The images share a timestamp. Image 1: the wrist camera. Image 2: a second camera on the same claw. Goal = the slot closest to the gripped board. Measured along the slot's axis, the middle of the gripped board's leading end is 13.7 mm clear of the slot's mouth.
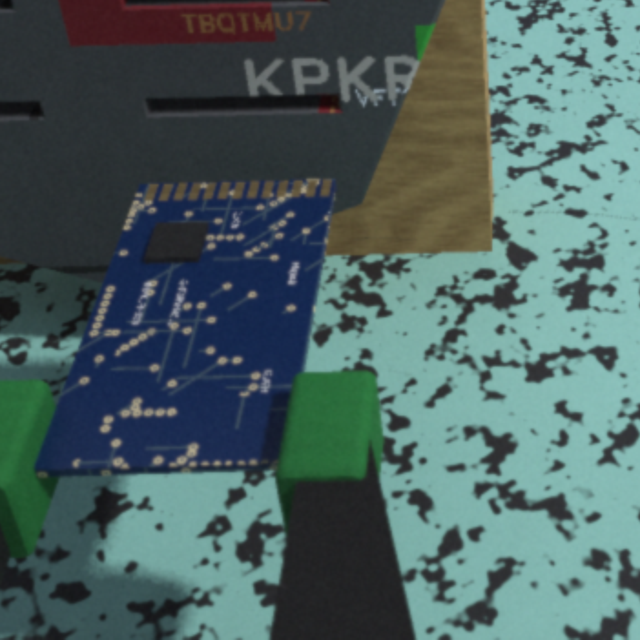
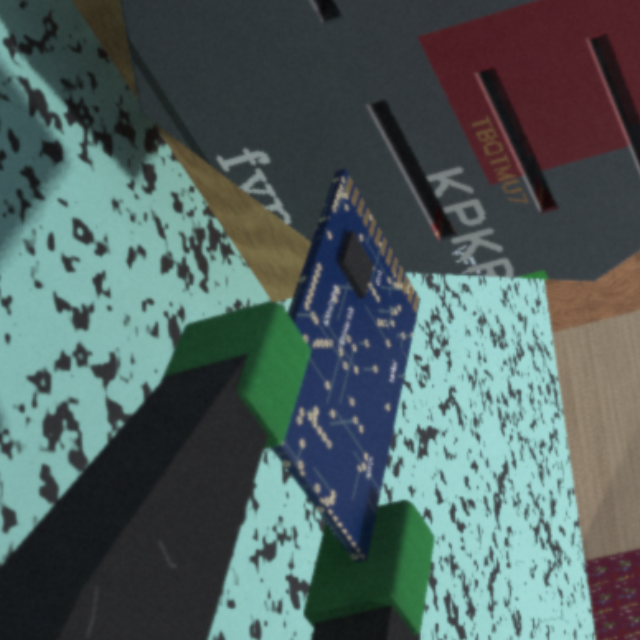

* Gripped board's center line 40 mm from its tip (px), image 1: (179, 401)
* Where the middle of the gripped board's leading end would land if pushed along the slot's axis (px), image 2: (393, 185)
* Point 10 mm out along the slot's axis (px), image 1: (230, 145)
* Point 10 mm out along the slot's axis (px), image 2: (404, 209)
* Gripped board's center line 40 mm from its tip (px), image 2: (327, 433)
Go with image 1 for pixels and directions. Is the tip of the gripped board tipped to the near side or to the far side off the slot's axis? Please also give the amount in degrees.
0.0°
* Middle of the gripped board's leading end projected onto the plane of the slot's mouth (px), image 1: (254, 127)
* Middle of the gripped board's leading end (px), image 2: (379, 236)
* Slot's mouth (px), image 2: (413, 173)
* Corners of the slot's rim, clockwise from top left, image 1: (144, 100), (338, 95), (339, 110), (148, 115)
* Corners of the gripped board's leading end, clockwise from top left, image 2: (335, 170), (345, 167), (420, 298), (411, 301)
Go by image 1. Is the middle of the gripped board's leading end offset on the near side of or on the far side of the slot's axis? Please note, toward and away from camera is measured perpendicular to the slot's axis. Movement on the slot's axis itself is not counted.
Far side
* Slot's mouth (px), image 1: (242, 105)
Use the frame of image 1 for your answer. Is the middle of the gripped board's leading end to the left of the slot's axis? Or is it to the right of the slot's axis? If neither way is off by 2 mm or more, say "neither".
Right
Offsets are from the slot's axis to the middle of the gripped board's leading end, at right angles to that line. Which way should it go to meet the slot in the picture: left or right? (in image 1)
Left
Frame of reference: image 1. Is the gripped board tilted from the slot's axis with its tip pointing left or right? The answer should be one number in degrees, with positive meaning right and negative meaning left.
0.0
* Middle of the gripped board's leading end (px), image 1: (238, 185)
